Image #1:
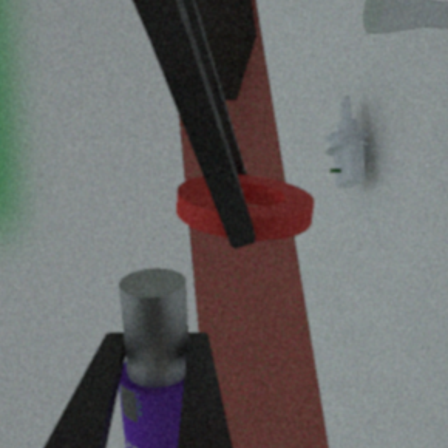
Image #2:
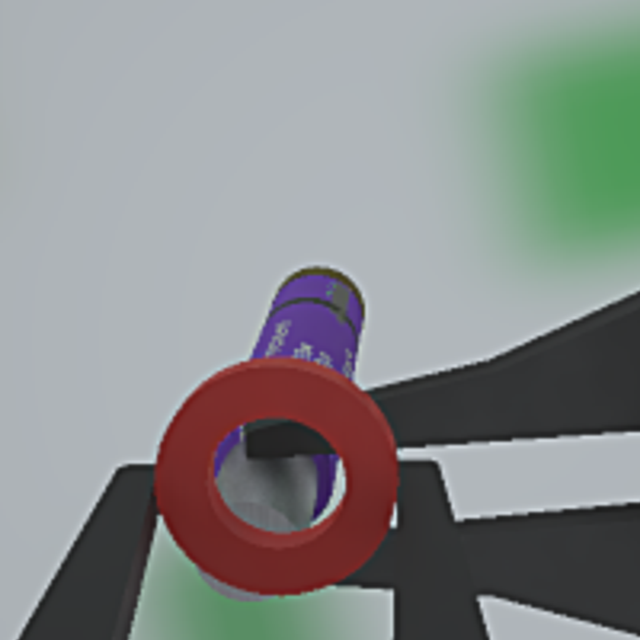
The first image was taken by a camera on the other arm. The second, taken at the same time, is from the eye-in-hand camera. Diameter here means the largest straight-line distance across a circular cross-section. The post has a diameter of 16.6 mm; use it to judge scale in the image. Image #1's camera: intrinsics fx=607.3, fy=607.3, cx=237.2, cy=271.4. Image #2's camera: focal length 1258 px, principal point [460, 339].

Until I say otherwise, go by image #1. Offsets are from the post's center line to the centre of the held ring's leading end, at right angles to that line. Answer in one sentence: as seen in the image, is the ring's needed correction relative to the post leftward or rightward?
Its needed correction is leftward.
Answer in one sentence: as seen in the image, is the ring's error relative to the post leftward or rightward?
Its error is rightward.
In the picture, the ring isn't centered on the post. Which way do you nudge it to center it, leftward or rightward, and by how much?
Leftward, 22.0 mm
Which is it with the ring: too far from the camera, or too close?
Too close to the camera, 9.8 mm.
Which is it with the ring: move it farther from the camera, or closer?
Move it farther from the camera, 9.8 mm.
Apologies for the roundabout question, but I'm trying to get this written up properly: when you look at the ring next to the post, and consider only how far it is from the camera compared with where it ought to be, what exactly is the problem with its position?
It's too close to the camera
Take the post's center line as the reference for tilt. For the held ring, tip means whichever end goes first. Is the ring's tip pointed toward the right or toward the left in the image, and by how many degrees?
Toward the left, 5°
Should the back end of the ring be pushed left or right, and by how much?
Left, 5°
